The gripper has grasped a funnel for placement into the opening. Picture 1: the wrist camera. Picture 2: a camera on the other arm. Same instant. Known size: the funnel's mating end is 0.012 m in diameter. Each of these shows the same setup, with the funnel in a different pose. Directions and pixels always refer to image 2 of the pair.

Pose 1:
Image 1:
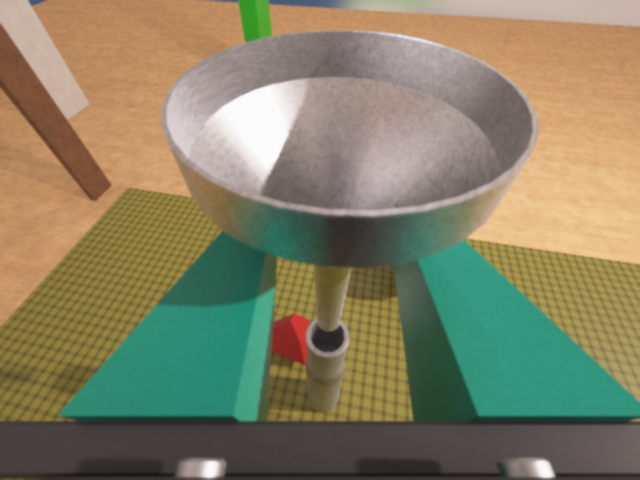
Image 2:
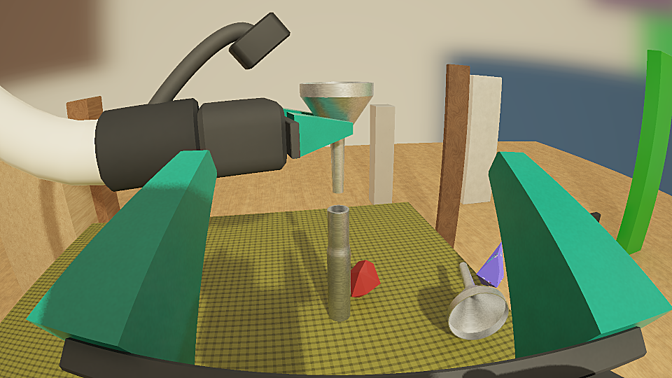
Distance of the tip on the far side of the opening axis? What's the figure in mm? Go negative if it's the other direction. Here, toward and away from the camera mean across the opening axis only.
0
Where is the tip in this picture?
(338, 191)
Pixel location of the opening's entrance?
(338, 208)
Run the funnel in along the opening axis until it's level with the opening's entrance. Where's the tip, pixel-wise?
(338, 208)
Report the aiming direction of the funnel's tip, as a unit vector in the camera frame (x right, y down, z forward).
[0.01, 0.94, 0.34]

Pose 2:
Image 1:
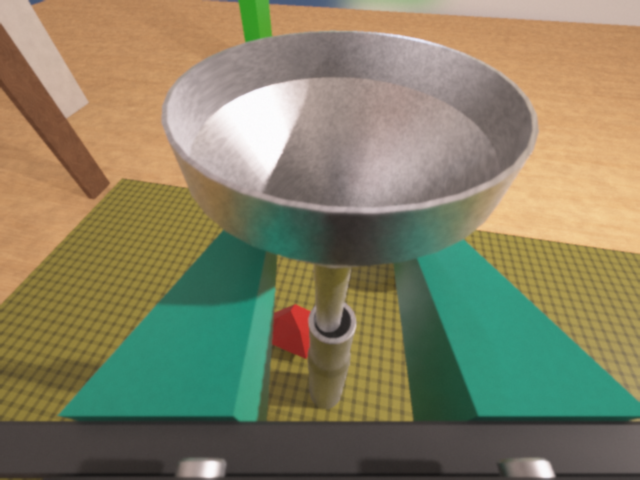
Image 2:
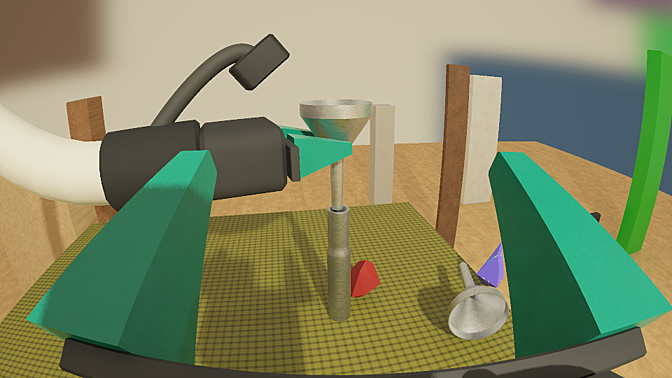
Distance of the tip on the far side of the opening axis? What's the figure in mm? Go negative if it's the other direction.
+1
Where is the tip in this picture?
(337, 208)
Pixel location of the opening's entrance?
(338, 208)
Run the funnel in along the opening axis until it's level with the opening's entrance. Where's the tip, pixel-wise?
(337, 208)
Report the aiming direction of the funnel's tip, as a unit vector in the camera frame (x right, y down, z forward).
[0.01, 0.94, 0.33]

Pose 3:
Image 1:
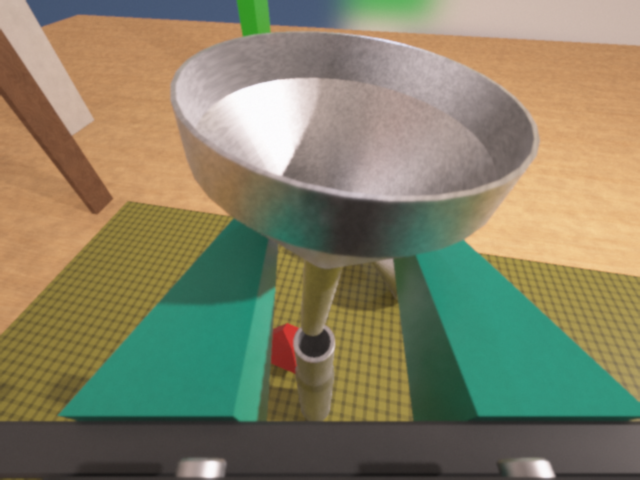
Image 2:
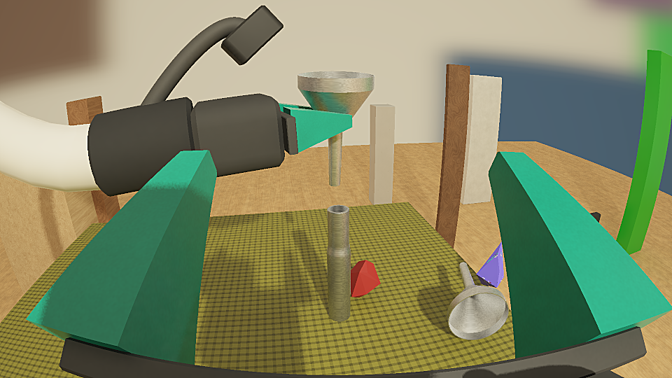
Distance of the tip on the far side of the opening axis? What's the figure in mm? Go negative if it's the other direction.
-1
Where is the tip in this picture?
(334, 184)
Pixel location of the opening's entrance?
(338, 208)
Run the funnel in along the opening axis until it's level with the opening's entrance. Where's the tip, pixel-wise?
(335, 209)
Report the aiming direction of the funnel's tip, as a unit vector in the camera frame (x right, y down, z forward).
[-0.01, 0.91, 0.42]

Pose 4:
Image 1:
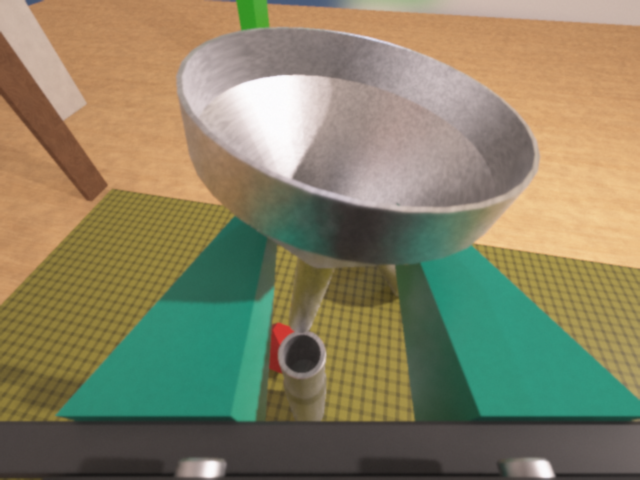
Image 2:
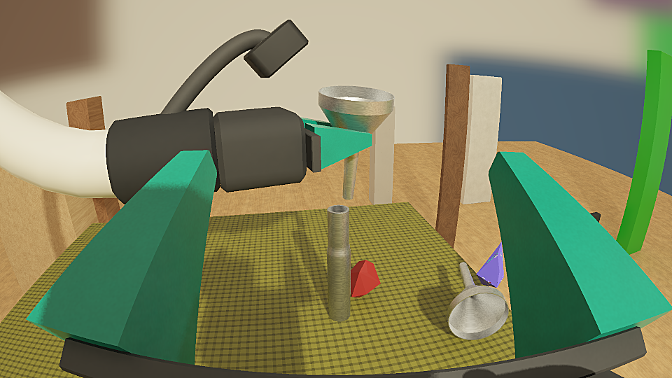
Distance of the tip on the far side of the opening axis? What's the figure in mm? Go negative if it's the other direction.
+4
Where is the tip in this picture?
(347, 197)
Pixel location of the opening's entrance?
(338, 208)
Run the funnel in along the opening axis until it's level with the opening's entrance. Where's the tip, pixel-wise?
(347, 207)
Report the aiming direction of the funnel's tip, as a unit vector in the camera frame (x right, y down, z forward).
[-0.06, 0.88, 0.46]

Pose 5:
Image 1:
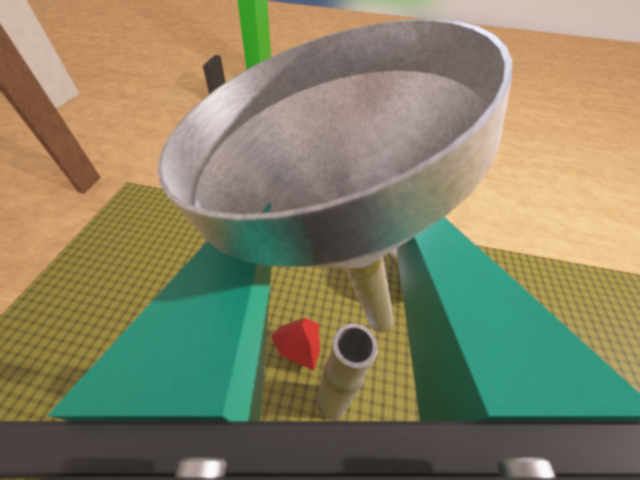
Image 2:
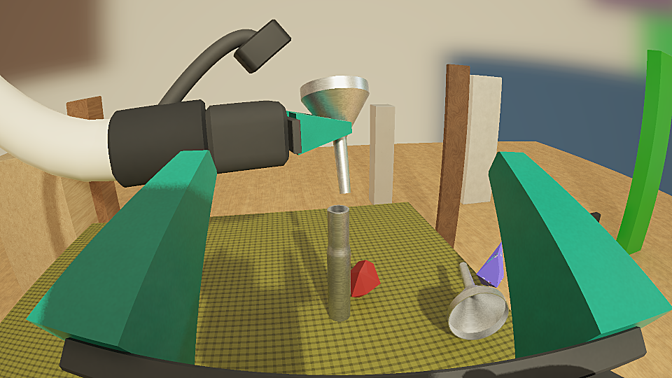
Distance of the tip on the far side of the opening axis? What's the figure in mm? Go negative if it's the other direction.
-6
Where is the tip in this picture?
(345, 193)
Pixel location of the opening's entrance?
(338, 208)
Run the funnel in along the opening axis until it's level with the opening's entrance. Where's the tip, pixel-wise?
(345, 211)
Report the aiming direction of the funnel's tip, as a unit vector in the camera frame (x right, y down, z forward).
[0.10, 0.99, 0.02]
